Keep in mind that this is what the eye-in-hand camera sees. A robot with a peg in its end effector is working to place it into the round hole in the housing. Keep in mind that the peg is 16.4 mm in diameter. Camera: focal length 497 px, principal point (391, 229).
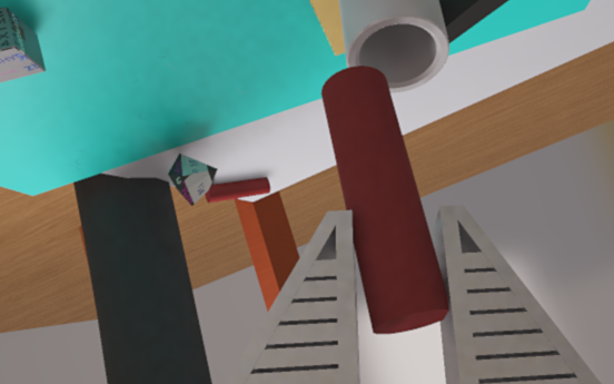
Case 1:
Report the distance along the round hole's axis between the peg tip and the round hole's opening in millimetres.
7.0 mm

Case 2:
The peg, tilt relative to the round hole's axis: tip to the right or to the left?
Left

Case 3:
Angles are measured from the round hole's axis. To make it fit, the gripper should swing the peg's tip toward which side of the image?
Right

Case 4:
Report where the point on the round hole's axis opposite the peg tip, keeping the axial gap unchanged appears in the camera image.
(402, 79)

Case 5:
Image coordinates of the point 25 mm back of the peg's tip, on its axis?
(376, 178)

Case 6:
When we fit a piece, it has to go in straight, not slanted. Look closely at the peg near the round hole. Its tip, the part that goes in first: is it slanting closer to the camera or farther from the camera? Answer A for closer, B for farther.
A

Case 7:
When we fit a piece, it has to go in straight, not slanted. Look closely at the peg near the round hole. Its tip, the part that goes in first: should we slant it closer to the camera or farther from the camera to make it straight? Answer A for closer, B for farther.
B

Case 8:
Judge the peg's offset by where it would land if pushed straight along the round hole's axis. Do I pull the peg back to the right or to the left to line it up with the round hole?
right

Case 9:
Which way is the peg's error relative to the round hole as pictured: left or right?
Left

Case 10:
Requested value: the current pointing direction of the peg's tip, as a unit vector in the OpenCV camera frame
[-0.23, -0.90, 0.37]

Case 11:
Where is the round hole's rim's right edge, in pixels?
(437, 51)

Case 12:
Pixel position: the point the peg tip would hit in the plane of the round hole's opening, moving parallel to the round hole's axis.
(351, 67)

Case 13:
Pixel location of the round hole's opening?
(398, 58)

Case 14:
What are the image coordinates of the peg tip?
(354, 89)

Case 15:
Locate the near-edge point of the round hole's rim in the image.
(395, 27)

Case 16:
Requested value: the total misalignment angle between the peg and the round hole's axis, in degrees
6
